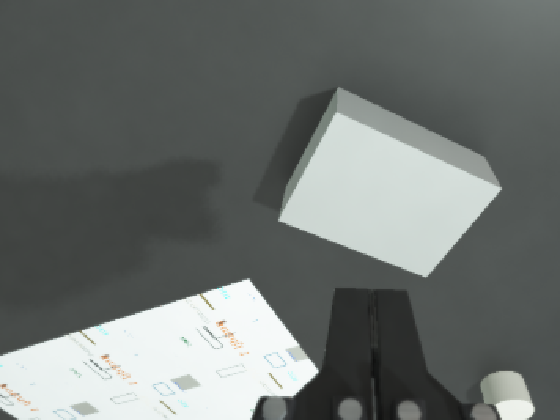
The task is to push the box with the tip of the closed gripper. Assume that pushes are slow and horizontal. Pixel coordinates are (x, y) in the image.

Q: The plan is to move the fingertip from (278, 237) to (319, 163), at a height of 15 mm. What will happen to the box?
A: It slides, and turns clockwise by about 30° (seen from above).
